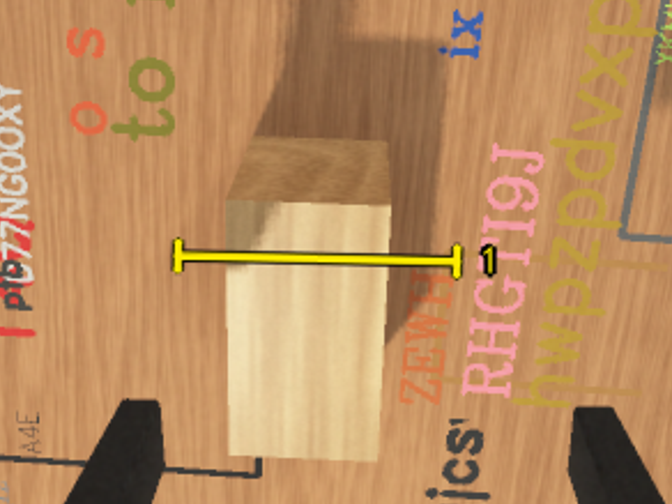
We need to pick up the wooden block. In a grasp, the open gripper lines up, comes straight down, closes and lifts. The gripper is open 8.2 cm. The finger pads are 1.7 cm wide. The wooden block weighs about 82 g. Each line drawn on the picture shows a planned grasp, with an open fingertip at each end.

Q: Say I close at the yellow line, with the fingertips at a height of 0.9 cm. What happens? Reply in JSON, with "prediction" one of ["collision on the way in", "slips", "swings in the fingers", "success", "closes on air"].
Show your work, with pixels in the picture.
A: Open fingertips: (178, 255) and (456, 261)
Way in: clear.
The fingers overlap it by 3.9 cm from their tips.
Width at the pads: 3.8 cm
Once gripped, the pads press on it head-on.
Weight: about 82 g
Center of mass: (311, 290), 0.2 cm horizontally from the middle of where it's gripped
The pads can hold that.
Answer: {"prediction": "success"}
